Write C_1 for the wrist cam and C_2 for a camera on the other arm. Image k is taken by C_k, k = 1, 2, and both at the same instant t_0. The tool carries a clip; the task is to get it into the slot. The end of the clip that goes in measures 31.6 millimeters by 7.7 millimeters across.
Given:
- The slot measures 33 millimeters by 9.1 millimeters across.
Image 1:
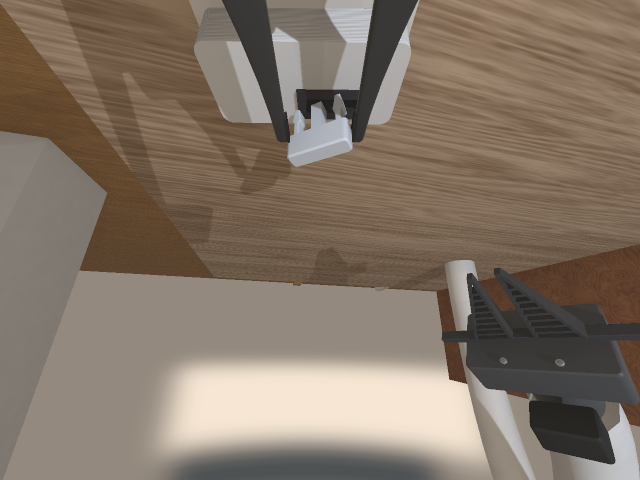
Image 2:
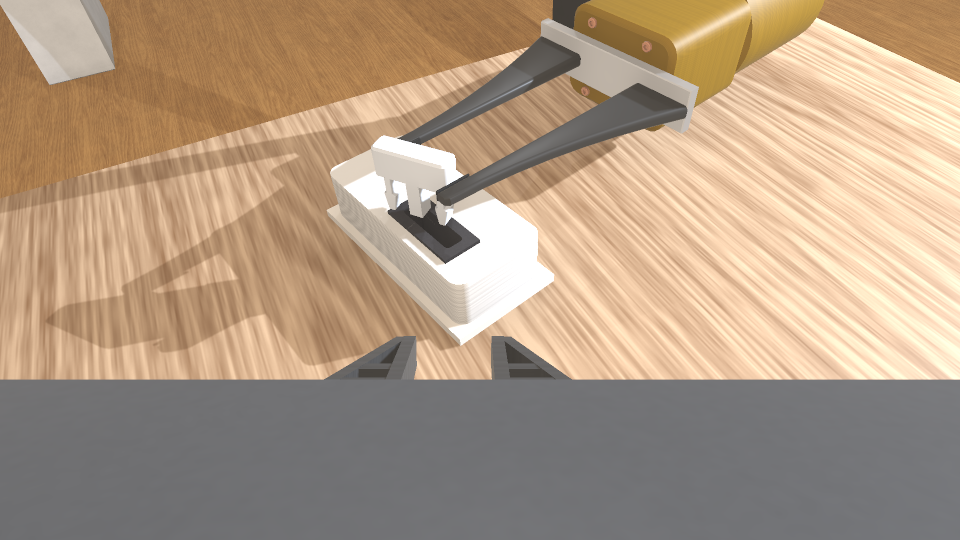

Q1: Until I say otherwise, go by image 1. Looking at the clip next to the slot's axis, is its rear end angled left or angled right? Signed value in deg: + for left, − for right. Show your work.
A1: Leading end at (319, 107)
30 mm back along its center line: (318, 149)
If it were straight, that would be at (318, 149)
The difference has a component of 0.9 px right
At about 1.85 px/mm, that's 0.9 / 1.85 = 0.5 mm
Its rear end leans asin(0.5 / 30) = 1° that way, so its leading end points left
So: -1
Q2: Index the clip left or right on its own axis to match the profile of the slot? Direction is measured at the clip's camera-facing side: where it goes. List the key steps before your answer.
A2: Across its leading end, its midline runs from (297, 116) to (342, 98)
Matched to the slot, that would run from (294, 107) to (343, 107)
So it's rolled about 24° left
So: right
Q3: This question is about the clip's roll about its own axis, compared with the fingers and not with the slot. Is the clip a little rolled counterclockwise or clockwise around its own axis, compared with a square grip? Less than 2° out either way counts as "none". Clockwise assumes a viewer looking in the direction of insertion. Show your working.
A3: Across its leading end, its midline runs from (297, 116) to (342, 98)
Square in the fingers, that would run from (294, 107) to (343, 107)
So it's rolled about 24° counterclockwise
So: counterclockwise
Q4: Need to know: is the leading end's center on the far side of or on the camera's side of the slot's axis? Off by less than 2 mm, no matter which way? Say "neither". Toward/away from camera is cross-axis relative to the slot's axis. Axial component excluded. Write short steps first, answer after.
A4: Image 1: leading end at (319, 107), slot at (334, 106)
Image 2: leading end at (420, 211), slot at (432, 224)
Let g be the gap along the axis, d the offset away from image 1's camera, and s the offset to the right in image 1
s ≈ -8.8 mm
In image 1 it looks 0.4 mm out along the axis: 0.66 g + 0.75 d + 0.03 s = 0.4
In image 2 it looks 6.4 mm out along the axis: 0.74 g - 0.36 d - 0.56 s = 6.4
Solving: g = 1.7 mm, d = -0.6 mm
So: neither
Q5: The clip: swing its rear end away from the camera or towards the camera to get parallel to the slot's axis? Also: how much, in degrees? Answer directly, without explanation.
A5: 0°
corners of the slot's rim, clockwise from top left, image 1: (305, 99), (363, 99), (361, 113), (306, 112)
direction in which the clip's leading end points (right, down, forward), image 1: [0.00, -0.94, 0.35]
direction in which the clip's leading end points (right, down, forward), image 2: [0.04, 0.69, 0.72]
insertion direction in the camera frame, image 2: [0.05, 0.70, 0.72]
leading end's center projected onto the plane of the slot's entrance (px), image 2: (421, 214)
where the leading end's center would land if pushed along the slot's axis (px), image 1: (319, 105)
